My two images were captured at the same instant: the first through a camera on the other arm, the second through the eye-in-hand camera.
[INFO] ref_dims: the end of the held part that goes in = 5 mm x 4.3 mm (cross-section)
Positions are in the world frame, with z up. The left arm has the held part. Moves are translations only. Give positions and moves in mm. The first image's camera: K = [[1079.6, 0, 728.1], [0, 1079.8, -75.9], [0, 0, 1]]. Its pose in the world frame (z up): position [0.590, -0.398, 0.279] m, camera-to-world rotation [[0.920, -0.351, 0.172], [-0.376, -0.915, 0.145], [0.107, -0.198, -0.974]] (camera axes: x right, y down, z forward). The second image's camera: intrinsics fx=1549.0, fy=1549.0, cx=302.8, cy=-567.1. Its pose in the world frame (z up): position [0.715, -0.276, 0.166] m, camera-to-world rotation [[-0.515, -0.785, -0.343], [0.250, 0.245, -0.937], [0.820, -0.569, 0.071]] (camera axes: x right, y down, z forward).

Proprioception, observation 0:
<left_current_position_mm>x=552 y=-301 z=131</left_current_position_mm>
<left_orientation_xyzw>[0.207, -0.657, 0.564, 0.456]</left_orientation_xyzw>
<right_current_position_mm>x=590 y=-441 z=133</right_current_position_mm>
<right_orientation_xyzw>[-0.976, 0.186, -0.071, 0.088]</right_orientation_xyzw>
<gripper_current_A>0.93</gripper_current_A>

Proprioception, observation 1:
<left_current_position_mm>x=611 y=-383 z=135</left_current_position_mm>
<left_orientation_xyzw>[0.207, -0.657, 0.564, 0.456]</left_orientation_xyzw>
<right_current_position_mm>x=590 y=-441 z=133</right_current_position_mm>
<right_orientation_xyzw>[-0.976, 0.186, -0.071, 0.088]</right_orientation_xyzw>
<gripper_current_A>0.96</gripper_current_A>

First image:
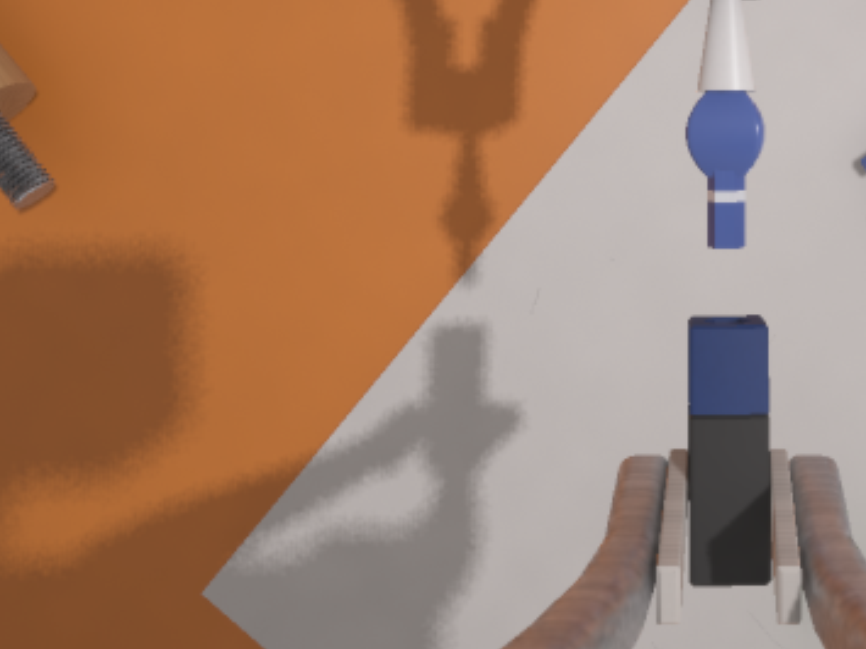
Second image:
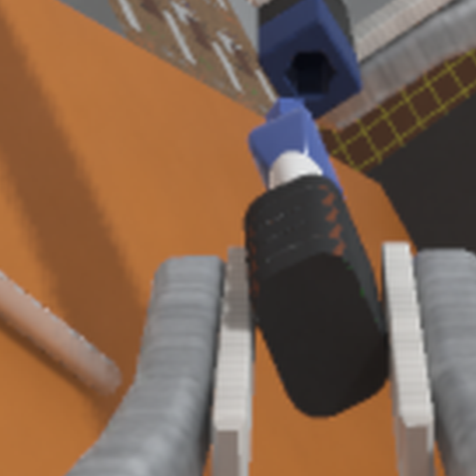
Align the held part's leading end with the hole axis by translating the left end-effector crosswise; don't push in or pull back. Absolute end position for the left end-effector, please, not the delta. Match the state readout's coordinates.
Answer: x=611 y=-383 z=138
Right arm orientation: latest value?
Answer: [-0.976, 0.186, -0.071, 0.088]
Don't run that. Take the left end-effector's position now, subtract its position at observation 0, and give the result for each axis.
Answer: x=59 y=-82 z=4
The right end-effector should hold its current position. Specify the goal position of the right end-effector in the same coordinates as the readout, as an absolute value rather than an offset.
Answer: x=590 y=-441 z=133
